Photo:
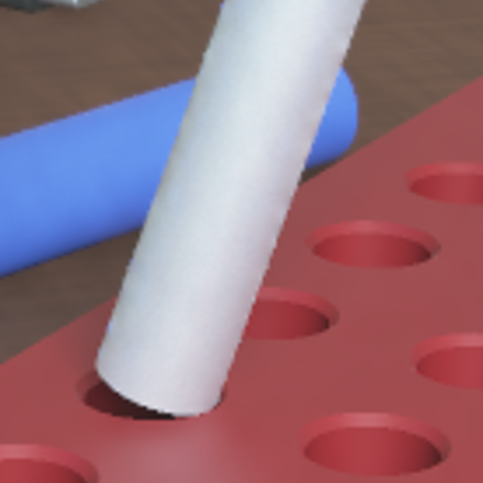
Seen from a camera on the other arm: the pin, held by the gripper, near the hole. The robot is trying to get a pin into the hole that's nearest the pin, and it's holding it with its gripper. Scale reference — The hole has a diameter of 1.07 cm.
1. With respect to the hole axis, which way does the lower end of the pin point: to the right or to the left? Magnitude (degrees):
left, 17°
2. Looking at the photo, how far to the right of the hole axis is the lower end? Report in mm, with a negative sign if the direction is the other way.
0.5
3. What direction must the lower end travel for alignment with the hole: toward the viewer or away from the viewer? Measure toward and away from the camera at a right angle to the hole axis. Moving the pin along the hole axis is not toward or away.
away
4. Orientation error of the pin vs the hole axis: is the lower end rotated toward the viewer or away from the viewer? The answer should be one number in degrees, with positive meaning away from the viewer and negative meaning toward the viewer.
5
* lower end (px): [157, 379]
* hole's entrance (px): [150, 389]
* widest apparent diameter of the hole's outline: 131 px
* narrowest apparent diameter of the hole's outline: 51 px
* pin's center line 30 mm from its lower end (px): [277, 48]
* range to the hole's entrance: 29.1 cm
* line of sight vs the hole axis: 68°
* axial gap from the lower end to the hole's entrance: 1.7 mm
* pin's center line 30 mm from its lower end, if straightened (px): [168, 19]
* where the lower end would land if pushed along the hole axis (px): [156, 399]
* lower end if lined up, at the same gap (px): [151, 370]
